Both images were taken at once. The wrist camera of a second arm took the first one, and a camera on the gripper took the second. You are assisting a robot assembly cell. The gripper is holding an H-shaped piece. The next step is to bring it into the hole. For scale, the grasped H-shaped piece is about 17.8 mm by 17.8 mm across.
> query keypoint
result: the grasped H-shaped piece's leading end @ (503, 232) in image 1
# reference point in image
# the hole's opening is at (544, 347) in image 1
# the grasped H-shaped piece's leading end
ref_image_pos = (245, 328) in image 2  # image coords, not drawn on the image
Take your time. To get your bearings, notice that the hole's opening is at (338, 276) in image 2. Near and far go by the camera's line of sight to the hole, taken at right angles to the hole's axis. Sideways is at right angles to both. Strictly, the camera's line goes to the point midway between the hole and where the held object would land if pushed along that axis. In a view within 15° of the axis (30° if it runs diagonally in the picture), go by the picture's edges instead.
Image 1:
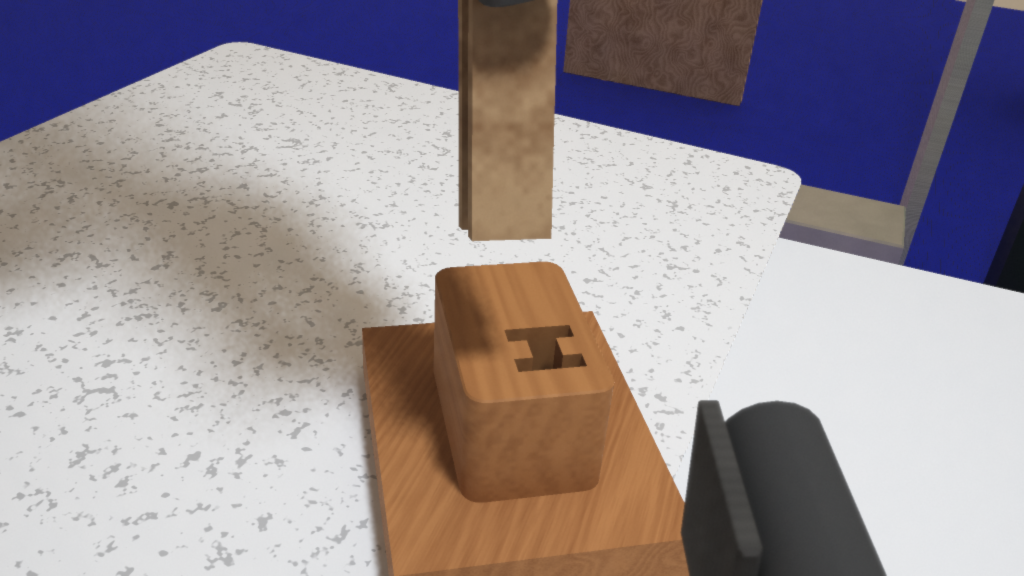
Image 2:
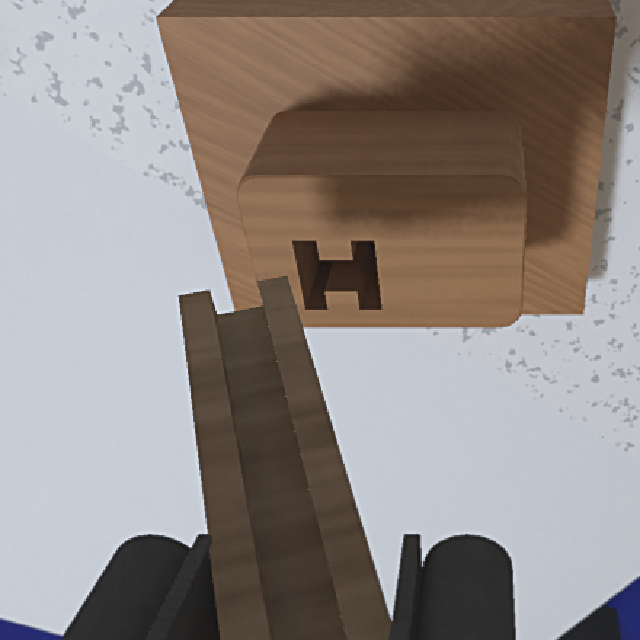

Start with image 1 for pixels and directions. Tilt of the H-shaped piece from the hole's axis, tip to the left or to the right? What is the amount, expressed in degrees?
4° right
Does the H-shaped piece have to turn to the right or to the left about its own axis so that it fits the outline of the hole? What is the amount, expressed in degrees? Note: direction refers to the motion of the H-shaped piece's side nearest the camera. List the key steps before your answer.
Across its tip, its midline runs from (464, 233) to (541, 231)
Matched to the hole, that would run from (464, 233) to (541, 231)
So it's rolled about 0°
Final answer: 0°
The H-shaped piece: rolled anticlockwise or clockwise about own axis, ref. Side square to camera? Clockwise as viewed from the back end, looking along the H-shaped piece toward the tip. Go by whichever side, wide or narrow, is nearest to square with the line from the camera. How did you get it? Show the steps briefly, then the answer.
Across its tip, its midline runs from (464, 233) to (541, 231)
Square to the camera, that would run from (464, 231) to (542, 232)
So it's rolled about 12° anticlockwise
Final answer: Anticlockwise
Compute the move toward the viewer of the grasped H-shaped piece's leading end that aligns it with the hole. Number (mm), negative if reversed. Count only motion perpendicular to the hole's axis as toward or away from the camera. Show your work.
Image 1: tip at (503, 232), hole at (544, 347)
Image 2: tip at (245, 328), hole at (338, 276)
Let g be the gap along the axis, d the offset away from image 1's camera, and s the offset to the right in image 1
s ≈ -12.3 mm
In image 1 it looks 25.1 mm out along the axis: 0.8 g + 0.6 d + 0.02 s = 25.1
In image 2 it looks -13.2 mm across the axis (right is positive): 1.0 d + 0.07 s = -13.2
Solving: g = 40.9 mm, d = -12.3 mm
Final answer: -12.3
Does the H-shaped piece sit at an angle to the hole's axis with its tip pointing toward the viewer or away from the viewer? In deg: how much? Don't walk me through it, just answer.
19° toward
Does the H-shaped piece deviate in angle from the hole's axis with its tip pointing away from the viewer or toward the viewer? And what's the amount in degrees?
19° toward
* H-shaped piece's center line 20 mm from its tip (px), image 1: (504, 143)
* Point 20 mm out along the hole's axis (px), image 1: (551, 284)
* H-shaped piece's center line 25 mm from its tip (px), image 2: (265, 422)
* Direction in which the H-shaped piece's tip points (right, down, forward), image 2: [-0.33, -0.68, 0.66]
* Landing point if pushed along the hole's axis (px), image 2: (288, 214)
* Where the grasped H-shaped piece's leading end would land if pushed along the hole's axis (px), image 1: (494, 373)
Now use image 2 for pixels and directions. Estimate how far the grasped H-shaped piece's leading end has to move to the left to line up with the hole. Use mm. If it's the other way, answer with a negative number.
-14.0
